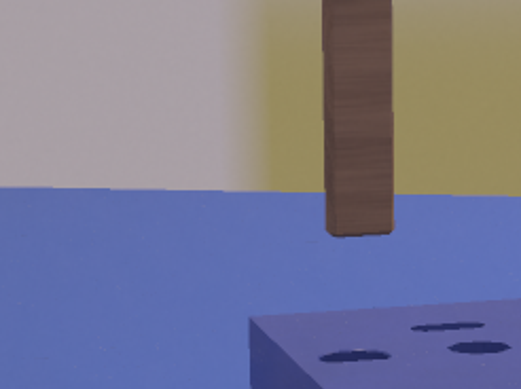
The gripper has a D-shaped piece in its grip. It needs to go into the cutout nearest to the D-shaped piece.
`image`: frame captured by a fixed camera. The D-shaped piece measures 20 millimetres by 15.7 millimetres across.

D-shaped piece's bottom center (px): [359, 233]
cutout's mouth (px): [354, 356]
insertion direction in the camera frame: [0.02, 0.99, 0.11]
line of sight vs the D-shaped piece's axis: 79°
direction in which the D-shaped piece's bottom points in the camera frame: [0.01, 0.99, 0.17]
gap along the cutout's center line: 35.5 mm
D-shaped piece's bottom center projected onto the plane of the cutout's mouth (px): [362, 354]
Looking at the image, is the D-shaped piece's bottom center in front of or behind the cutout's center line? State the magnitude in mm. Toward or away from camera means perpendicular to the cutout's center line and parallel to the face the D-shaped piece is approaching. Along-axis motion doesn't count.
Can't tell exactly from this view: somewhere between 3.0 mm in front and 11.0 mm behind. I'd look again from closer, or from another side.
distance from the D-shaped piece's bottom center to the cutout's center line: 4.0 mm
